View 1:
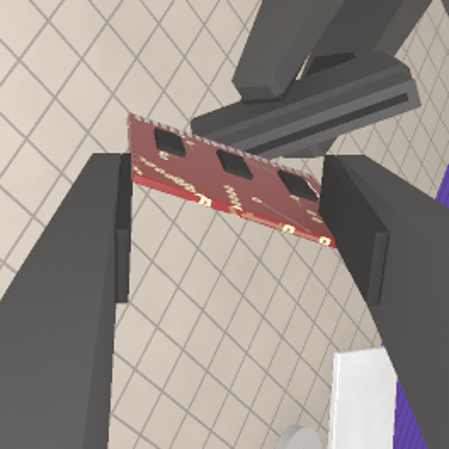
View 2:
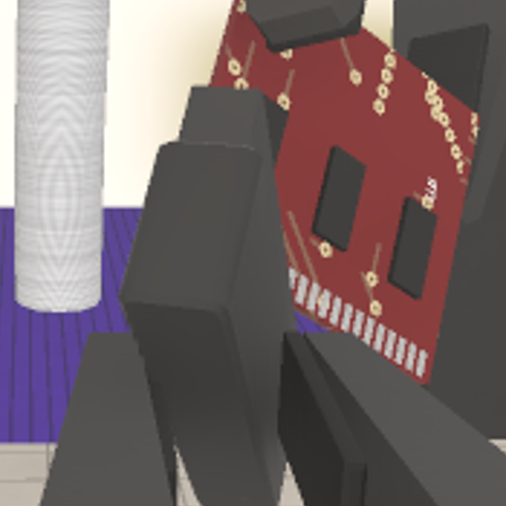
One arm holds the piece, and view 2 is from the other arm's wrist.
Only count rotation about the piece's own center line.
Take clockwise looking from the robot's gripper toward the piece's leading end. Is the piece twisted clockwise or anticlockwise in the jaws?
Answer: clockwise

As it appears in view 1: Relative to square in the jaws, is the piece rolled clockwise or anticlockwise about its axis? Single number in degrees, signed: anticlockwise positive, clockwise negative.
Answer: -19.4

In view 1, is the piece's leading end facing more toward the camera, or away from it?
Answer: away

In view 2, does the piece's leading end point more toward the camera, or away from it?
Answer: toward
